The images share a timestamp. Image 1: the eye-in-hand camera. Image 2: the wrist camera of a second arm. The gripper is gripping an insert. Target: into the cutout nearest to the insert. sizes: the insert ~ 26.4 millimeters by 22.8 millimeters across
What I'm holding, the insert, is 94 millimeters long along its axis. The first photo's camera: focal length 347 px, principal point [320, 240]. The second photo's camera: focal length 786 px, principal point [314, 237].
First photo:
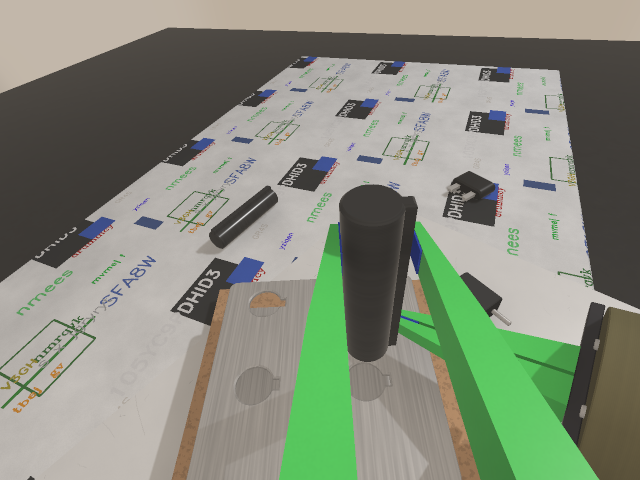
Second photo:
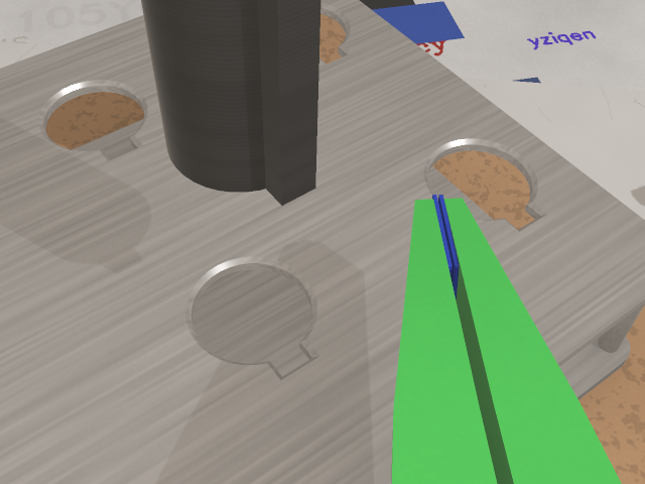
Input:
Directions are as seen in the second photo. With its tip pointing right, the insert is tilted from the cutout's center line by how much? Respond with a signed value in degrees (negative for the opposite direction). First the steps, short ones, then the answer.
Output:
Tip at [242, 143]
20 mm back along its center line: [234, 34]
If it were straight, that would be at [234, 34]
The difference has a component of 0.7 px left
At about 7.49 px/mm, that's 0.7 / 7.49 = 0.1 mm
Its back end leans asin(0.1 / 20) = 0° that way
Final answer: 0
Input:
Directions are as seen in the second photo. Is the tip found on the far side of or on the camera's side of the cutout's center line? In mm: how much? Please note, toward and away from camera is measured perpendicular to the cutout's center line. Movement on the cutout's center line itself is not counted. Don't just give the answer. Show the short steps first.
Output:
The second photo: tip at [242, 143], cutout at [251, 308]
The first photo: tip at [366, 342], cutout at [364, 379]
Let g be the gap along the axis, d the offset away from the second photo's camera, and s the offset to the right in the second photo
s ≈ 0.2 mm
In the second photo it looks 25.2 mm out along the axis: 0.57 g + 0.82 d = 25.2
In the first photo it looks 0.0 mm across the axis (right is positive): -0.93 d + 0.38 s = 0.0
Solving: g = 44.1 mm, d = 0.1 mm
Final answer: far side, 0.1 mm
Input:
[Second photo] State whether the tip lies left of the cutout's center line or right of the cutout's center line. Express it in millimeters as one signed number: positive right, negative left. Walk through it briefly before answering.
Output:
Tip at [242, 143], cutout at [251, 308]
Gap along the axis ≈ 44.1 mm
Pushed straight in, it lands at [253, 307]
Its miss has a component of 1.3 px right
Scale that way ≈ 5.1 px/mm
Offset = 1.3 / 5.1 = 0.3 mm
Final answer: 0.3
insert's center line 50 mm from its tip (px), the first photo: [368, 283]
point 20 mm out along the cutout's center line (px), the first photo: [365, 364]
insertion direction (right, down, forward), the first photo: [0.07, 0.72, 0.69]
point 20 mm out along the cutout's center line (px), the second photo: [247, 243]
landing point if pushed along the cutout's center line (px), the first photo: [364, 379]
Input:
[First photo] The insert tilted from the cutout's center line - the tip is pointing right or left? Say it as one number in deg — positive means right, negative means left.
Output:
0
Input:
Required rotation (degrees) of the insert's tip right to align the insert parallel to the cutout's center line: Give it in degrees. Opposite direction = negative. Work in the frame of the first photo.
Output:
0
